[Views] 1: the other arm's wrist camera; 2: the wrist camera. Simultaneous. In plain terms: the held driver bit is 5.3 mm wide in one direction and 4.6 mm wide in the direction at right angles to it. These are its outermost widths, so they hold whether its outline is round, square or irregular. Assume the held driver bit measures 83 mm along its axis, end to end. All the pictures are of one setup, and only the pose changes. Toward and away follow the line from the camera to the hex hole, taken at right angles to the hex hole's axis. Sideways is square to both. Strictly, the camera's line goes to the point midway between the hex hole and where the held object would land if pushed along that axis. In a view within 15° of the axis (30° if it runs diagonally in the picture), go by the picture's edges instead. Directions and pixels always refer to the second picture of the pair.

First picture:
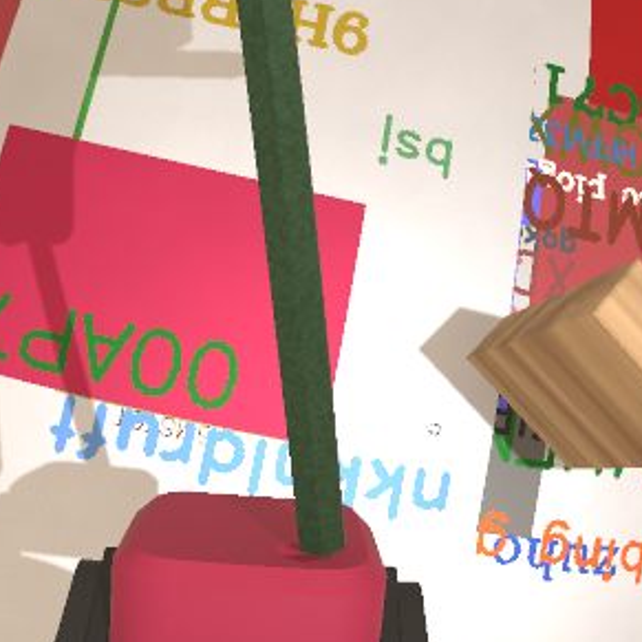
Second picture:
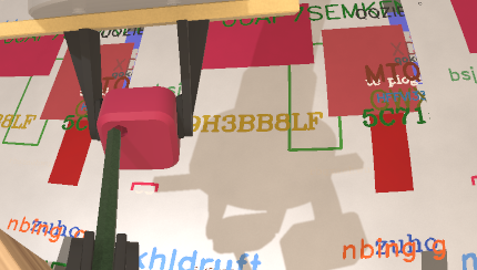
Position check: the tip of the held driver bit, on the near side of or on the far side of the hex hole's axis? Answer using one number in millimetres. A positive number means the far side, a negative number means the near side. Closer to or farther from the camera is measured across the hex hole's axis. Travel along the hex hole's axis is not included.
1
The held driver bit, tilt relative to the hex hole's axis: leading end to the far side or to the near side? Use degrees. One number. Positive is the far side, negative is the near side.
18.2
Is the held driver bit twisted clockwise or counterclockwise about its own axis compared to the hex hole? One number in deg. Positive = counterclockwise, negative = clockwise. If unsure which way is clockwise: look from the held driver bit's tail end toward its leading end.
-4.2
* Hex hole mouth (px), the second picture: (119, 131)
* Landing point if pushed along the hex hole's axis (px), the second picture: (114, 132)

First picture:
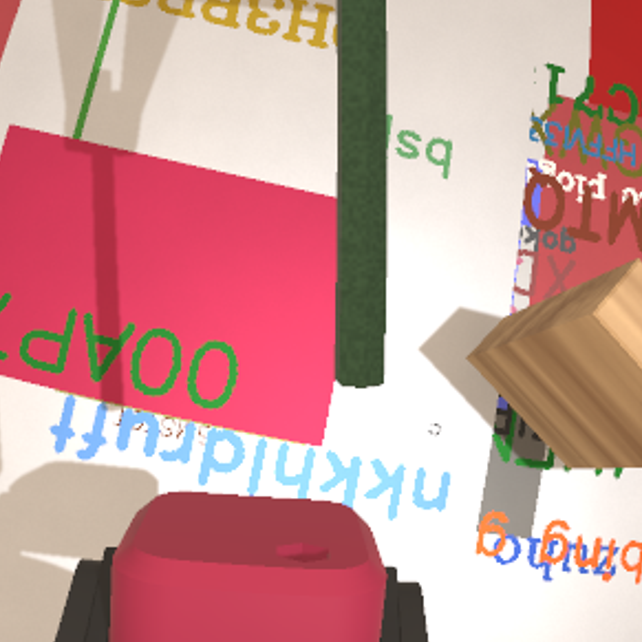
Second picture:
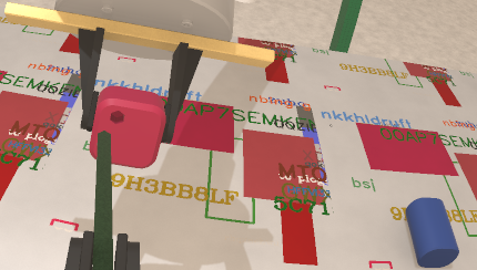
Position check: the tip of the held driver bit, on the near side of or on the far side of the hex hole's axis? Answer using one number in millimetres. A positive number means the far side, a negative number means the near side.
0
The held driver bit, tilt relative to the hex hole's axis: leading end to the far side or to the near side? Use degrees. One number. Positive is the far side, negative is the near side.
1.6
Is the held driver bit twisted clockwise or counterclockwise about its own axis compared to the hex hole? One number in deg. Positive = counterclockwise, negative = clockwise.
6.7
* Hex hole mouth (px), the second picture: (117, 117)
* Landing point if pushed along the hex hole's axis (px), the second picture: (106, 115)

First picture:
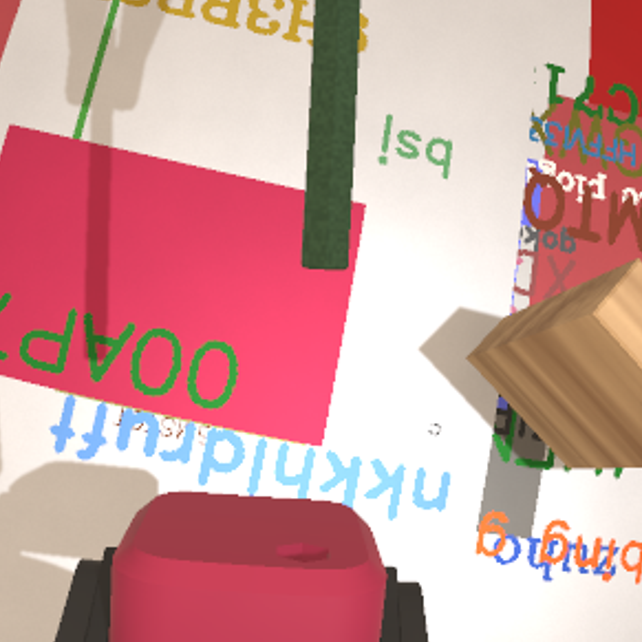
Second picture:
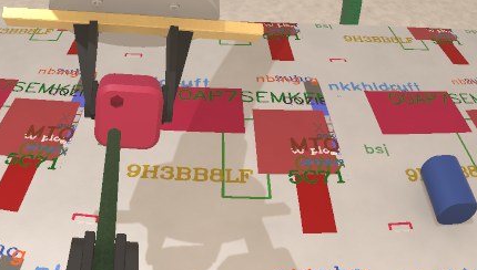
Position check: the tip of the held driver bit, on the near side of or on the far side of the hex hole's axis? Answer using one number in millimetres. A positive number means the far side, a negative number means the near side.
0
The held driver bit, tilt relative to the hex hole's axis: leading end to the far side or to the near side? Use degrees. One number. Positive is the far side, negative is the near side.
0.0
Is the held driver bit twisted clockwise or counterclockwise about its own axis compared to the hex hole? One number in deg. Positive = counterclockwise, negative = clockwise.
0.0
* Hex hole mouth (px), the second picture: (116, 101)
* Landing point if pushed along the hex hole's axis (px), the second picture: (116, 101)

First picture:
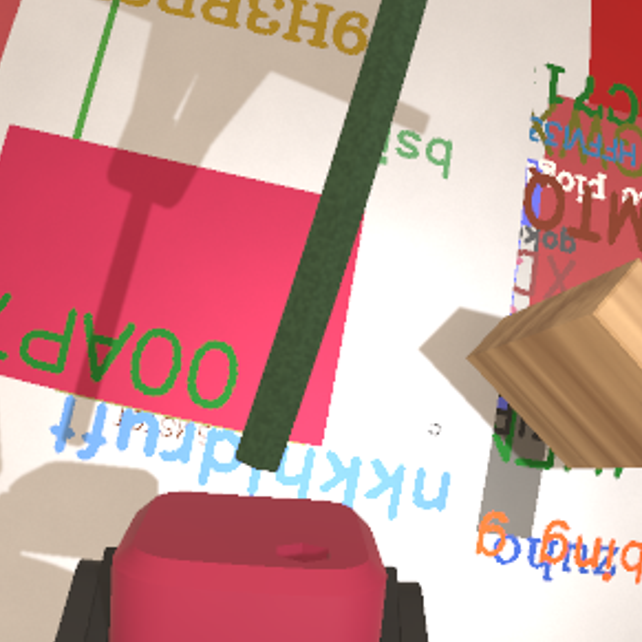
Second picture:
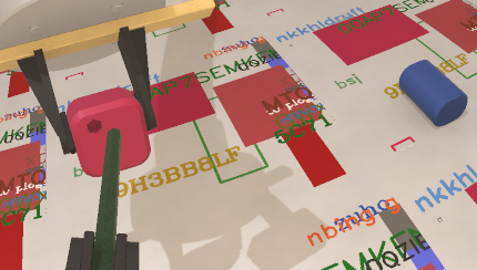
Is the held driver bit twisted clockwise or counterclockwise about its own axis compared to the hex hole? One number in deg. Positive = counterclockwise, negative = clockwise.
-0.7
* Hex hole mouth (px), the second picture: (94, 126)
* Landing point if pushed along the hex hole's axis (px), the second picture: (109, 124)

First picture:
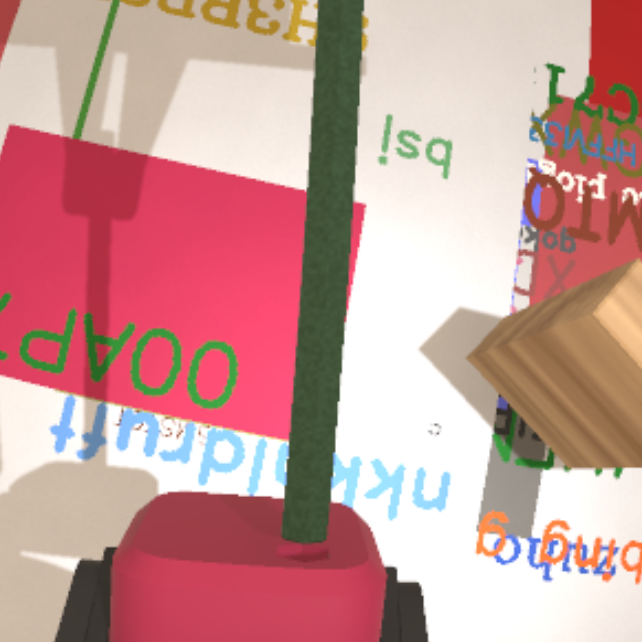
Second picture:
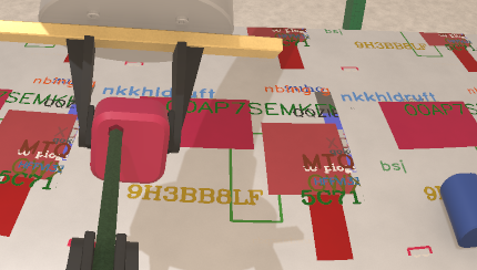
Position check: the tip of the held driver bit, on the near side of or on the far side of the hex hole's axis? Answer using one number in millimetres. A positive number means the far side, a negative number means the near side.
0
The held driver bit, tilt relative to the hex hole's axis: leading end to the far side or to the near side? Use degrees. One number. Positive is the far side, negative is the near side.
0.3
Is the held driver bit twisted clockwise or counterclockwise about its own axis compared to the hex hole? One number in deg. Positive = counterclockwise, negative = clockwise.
-0.1
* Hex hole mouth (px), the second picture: (115, 131)
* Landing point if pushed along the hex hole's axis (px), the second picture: (116, 132)
